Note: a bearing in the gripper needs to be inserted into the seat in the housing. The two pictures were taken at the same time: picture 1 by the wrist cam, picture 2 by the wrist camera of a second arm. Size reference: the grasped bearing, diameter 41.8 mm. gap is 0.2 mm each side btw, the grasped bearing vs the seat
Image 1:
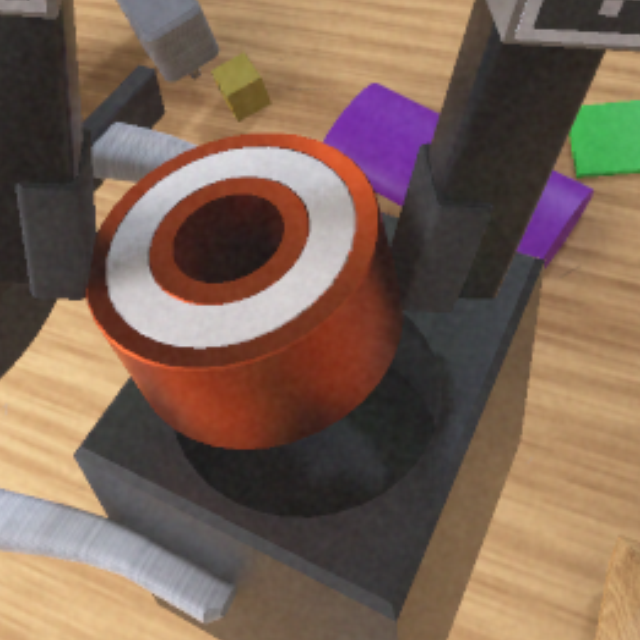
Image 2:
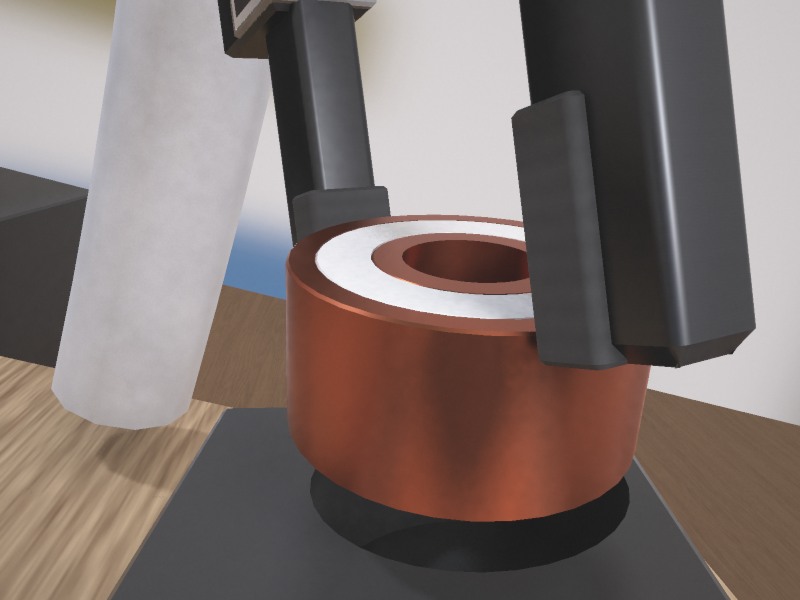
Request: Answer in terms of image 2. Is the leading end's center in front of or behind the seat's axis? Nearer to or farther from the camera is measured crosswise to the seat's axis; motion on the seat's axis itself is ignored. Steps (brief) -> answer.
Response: Image 2: leading end at [459, 412], seat at [466, 476]
Image 1: leading end at [264, 320], seat at [303, 385]
Let g be the gap along the axis, d the offset away from image 2's camera, and s the offset to the right in image 2
s ≈ -1.0 mm
In image 2 it looks 7.6 mm out along the axis: 0.88 g + 0.47 d = 7.6
In image 1 it looks 10.4 mm out along the axis: 0.54 g - 0.55 d - 0.64 s = 10.4
Solving: g = 11.9 mm, d = -6.1 mm
Answer: in front

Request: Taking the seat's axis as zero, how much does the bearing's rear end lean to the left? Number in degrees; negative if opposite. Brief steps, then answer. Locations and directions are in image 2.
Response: Leading end at [459, 412]
10 mm back along its center line: [465, 337]
If it were straight, that would be at [459, 334]
The difference has a component of 6.2 px to the right
At about 8.43 px/mm, that's 6.2 / 8.43 = 0.7 mm
Its rear end leans asin(0.7 / 10) = 4° that way, so its leading end points to the left
Answer: -4

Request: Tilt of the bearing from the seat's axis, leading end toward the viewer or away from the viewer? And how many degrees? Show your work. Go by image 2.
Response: Leading end at [459, 412]
10 mm back along its center line: [465, 337]
If it were straight, that would be at [459, 334]
The difference has a component of 2.6 px toward the viewer
At about 2.52 px/mm, that's 2.6 / 2.52 = 1.0 mm
Its rear end leans asin(1.0 / 10) = 6° that way, so its leading end points away from the viewer
Answer: away, 6°
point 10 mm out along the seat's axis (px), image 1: [296, 348]
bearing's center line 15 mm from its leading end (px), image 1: [237, 258]
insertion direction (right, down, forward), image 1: [0.14, 0.72, 0.68]
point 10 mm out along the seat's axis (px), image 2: [466, 407]
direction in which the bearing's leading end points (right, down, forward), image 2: [-0.05, 0.94, 0.35]
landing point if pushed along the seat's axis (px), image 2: [459, 499]
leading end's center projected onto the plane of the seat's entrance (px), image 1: [274, 364]
